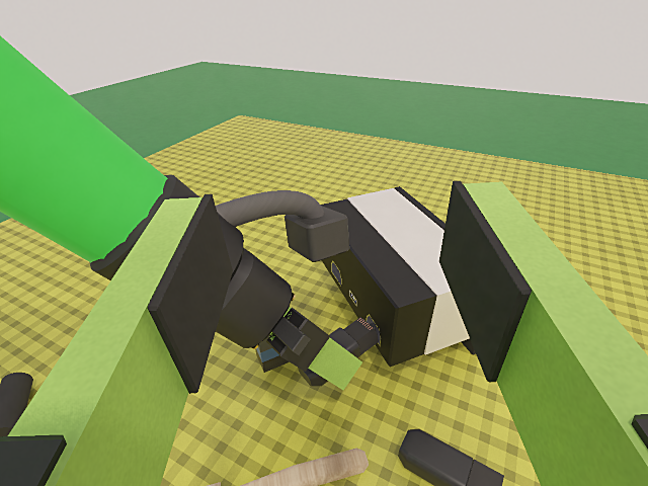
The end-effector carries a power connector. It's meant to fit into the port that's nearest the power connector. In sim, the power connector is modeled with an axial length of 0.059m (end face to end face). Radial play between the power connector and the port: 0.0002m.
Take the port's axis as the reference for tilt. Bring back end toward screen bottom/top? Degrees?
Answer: Toward screen top, 16°
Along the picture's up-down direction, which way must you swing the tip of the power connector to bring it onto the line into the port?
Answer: Downward
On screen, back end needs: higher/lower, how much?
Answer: Higher, 16°
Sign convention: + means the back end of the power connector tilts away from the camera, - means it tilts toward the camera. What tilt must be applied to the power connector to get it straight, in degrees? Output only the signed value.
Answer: +4
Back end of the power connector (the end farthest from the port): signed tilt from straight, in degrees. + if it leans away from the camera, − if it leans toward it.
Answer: -4°
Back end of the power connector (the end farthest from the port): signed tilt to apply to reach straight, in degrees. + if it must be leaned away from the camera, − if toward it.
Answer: 4°
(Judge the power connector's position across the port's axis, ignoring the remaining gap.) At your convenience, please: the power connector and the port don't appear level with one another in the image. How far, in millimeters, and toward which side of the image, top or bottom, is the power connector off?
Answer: Toward the top, 1.5 mm
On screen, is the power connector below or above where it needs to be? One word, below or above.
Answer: above
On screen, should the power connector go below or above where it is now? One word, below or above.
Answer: below
